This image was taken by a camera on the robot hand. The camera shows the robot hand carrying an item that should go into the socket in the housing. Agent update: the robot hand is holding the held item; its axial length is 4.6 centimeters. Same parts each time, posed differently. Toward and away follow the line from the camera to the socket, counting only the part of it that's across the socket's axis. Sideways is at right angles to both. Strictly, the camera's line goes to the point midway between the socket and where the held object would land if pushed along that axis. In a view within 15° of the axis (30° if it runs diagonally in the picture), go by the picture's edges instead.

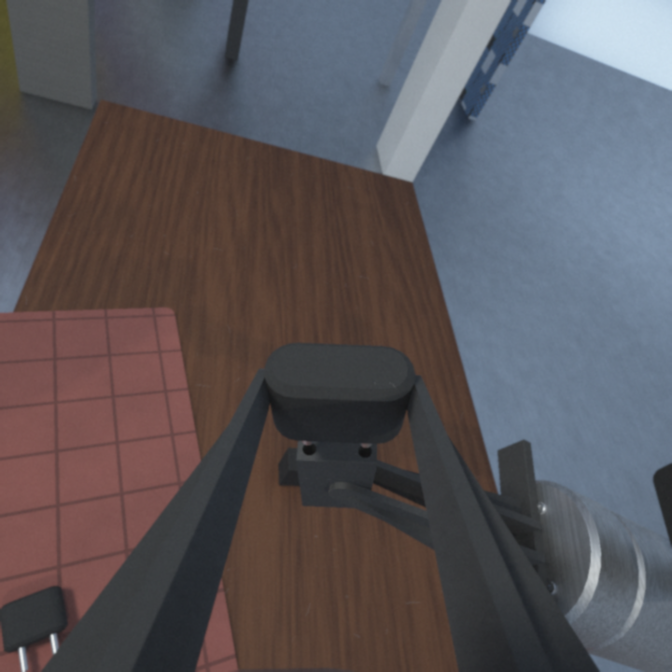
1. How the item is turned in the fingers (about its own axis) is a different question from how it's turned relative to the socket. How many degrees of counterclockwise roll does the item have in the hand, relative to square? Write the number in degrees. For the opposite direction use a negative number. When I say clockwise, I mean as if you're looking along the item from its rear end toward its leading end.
0.0

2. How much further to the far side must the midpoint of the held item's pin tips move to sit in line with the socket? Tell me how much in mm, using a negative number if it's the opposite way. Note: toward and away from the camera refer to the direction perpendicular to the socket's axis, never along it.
0

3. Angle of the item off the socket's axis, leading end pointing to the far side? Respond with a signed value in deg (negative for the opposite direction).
0.0

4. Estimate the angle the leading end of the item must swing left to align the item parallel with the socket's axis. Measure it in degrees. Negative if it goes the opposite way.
0.0

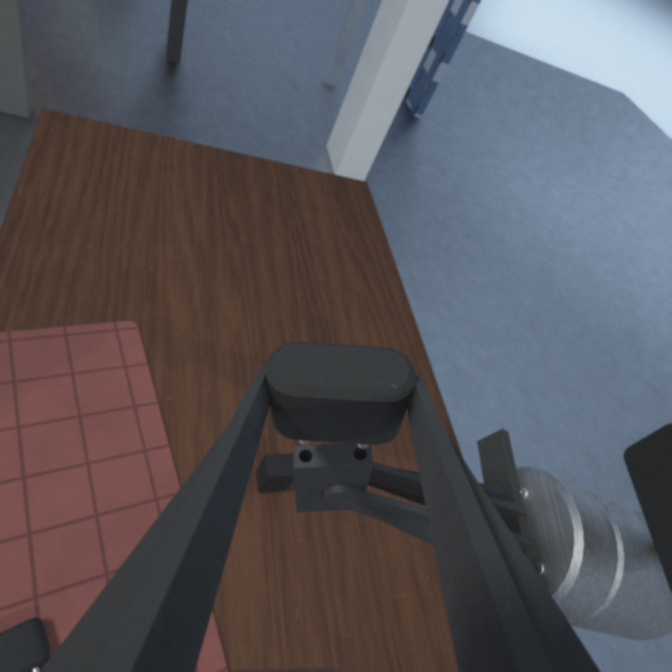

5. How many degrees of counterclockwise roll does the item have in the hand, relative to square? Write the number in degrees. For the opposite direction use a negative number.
-0.6

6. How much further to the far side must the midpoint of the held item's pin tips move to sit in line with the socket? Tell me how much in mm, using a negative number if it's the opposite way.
0

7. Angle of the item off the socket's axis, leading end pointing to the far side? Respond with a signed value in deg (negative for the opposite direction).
0.0

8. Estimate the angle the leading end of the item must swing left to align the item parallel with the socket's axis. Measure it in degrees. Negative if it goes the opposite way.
0.0

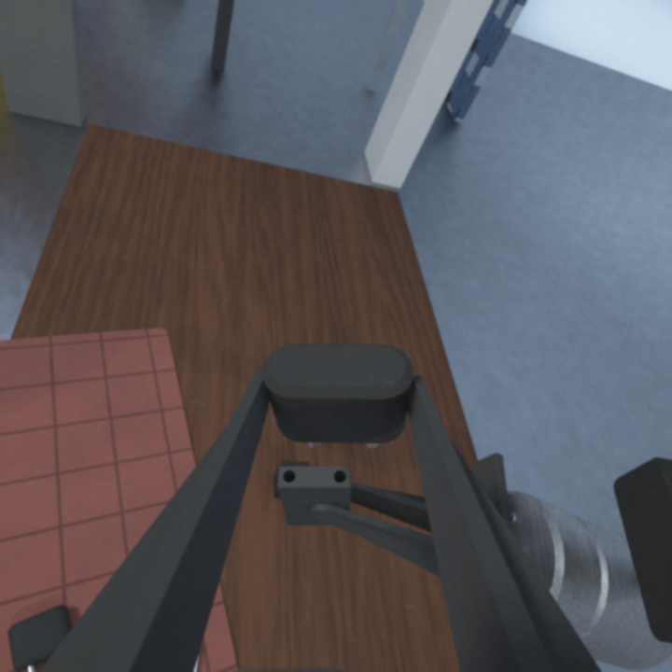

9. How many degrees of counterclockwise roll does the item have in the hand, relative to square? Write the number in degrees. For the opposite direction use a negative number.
0.0

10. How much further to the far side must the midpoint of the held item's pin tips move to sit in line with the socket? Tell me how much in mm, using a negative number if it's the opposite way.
0

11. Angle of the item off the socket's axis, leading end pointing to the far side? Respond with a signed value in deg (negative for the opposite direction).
-0.8

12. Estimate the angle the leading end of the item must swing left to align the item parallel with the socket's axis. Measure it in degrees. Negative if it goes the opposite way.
2.4

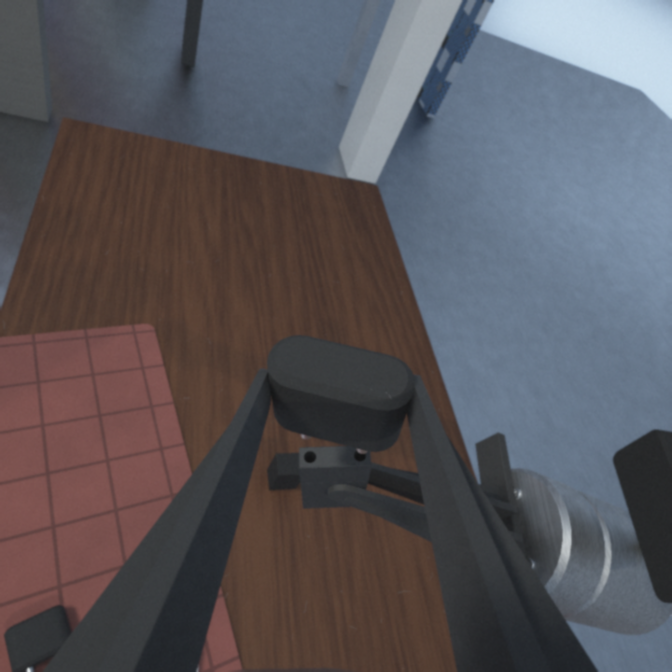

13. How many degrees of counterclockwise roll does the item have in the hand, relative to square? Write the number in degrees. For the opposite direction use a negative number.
-12.2

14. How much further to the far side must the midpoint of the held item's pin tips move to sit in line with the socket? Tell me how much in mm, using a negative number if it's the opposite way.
6

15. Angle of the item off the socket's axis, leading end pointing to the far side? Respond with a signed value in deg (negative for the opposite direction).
0.0

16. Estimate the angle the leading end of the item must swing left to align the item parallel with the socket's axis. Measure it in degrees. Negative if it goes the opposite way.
-0.8

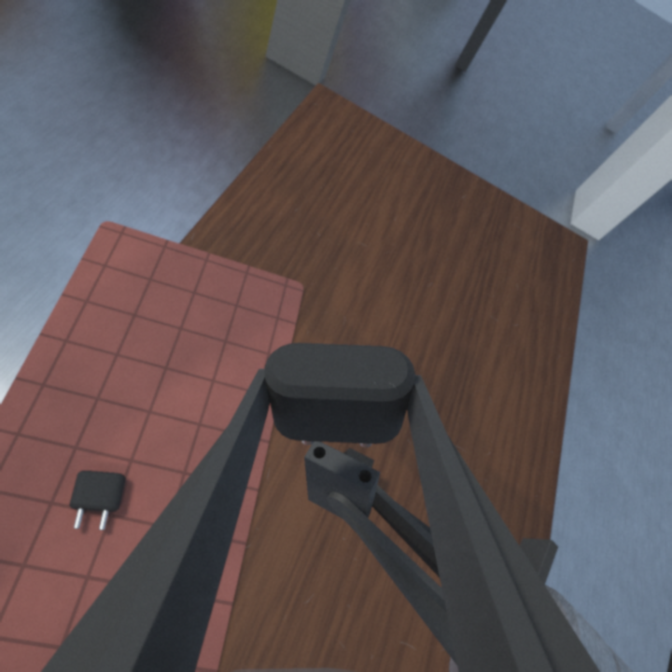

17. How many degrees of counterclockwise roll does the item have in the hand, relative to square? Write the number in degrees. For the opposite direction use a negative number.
0.0

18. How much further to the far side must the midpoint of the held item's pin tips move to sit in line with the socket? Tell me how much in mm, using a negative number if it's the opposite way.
1

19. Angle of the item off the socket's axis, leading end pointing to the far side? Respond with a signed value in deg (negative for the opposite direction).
0.0

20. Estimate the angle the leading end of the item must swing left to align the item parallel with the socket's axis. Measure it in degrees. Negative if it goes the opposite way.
0.0

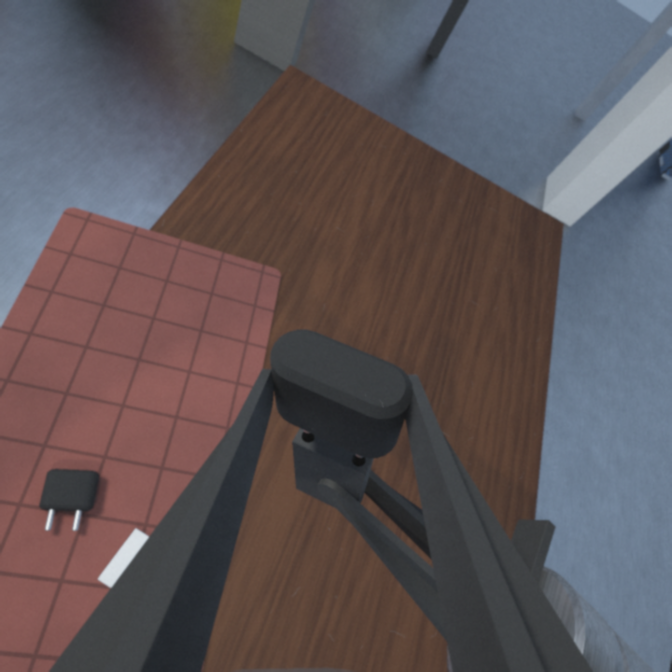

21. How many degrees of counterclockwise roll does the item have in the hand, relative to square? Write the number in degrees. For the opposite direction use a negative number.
-23.2

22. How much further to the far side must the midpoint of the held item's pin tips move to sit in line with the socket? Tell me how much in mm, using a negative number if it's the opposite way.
0

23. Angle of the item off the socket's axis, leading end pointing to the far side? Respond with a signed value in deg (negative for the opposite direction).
0.0

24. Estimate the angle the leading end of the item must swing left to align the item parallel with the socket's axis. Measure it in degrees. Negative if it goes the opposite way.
0.0

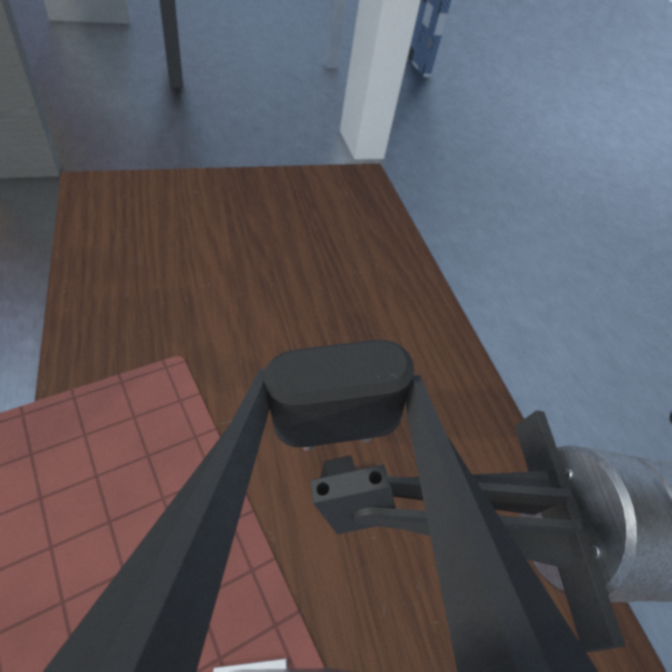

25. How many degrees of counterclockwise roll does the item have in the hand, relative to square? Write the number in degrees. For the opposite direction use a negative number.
11.0

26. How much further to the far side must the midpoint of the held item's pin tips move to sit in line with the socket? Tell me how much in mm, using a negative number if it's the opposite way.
-8

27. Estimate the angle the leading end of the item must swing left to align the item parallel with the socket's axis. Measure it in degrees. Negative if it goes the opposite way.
-10.6

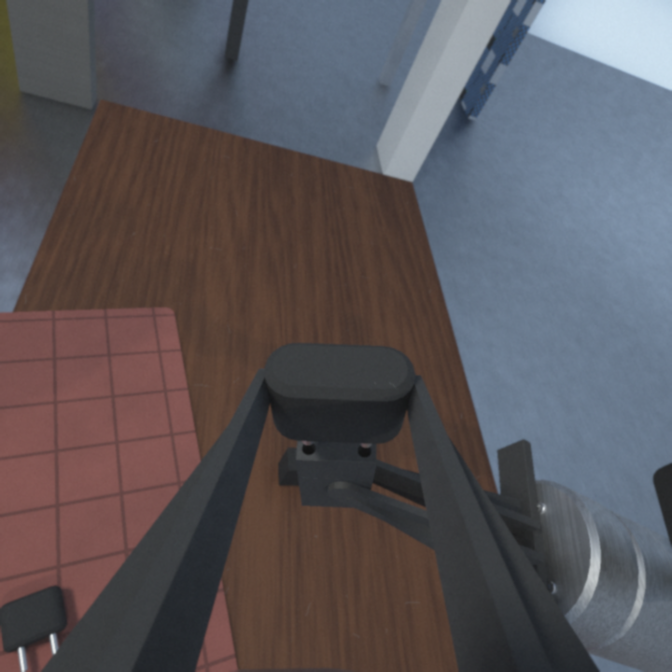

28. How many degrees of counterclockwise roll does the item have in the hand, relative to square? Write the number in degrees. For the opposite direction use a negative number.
0.0

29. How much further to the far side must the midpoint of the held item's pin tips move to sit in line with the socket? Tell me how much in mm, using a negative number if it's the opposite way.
0

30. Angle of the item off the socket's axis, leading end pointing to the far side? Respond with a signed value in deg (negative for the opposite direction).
0.0

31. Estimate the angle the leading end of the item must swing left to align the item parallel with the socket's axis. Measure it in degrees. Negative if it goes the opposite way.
0.0
